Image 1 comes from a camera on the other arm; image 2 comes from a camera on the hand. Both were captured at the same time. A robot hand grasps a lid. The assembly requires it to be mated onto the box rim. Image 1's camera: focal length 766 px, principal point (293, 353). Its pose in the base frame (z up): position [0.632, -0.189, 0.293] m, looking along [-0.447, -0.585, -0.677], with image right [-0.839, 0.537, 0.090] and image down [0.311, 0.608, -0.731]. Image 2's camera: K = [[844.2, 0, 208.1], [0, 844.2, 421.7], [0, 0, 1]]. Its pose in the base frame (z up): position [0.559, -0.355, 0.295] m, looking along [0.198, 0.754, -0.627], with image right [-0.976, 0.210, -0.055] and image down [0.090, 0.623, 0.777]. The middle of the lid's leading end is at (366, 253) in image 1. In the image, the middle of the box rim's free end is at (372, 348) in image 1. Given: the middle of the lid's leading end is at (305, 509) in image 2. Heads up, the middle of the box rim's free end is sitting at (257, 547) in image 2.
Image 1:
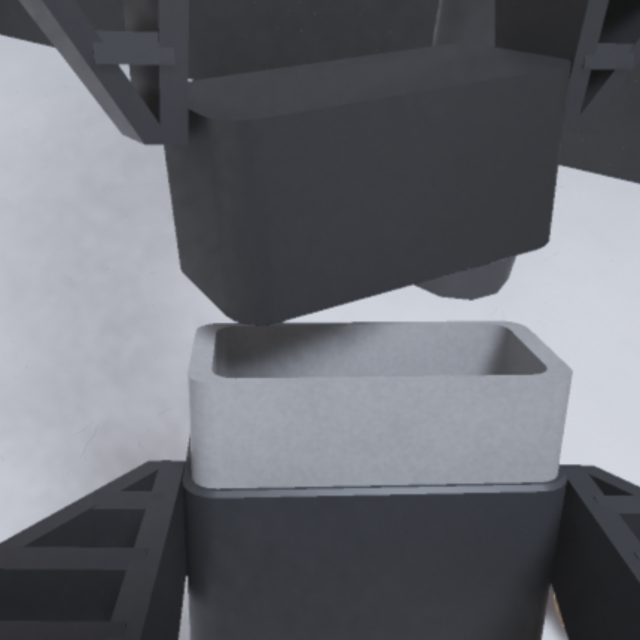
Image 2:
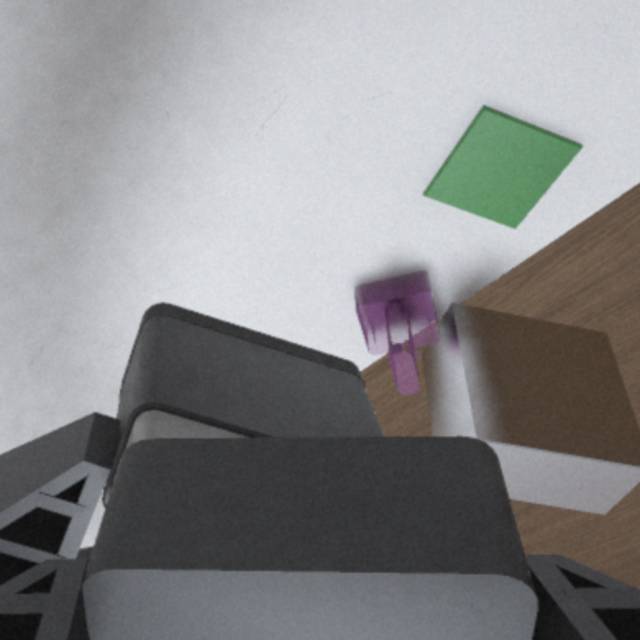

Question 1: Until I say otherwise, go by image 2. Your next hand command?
Swing the lid's rear end 8 deg right and 6 deg towards the camera, pivoting on its leading end. Turn it 24 deg clockwise, as seen from its rear end. Shift the lid 7.7 mm left and 12.4 mm away from the camera. Then guide it straight on.

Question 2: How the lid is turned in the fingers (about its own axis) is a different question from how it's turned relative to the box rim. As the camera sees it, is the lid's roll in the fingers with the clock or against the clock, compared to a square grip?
against the clock

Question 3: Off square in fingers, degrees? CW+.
-5°

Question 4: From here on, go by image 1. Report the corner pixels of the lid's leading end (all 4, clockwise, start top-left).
(170, 262), (453, 196), (565, 243), (242, 334)

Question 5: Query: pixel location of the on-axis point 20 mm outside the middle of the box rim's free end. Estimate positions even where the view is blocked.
(380, 192)

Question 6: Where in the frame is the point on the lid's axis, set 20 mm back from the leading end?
(366, 109)

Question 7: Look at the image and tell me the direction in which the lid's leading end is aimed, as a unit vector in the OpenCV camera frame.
[0.05, 0.87, 0.50]

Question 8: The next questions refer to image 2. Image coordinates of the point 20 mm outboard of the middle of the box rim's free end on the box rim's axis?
(266, 638)

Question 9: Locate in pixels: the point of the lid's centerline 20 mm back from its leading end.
(302, 621)

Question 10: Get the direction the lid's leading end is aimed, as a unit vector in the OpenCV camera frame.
[0.11, -0.59, 0.80]

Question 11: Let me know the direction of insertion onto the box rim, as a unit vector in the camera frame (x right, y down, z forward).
[-0.01, -0.48, 0.88]

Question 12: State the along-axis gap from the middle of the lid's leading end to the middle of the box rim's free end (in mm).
9.1 mm

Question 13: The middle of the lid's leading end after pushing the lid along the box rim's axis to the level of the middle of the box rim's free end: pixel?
(298, 474)

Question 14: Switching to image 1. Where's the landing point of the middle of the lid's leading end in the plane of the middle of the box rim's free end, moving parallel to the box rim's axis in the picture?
(364, 313)

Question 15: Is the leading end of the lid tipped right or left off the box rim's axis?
right

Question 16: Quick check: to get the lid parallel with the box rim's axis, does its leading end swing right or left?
left
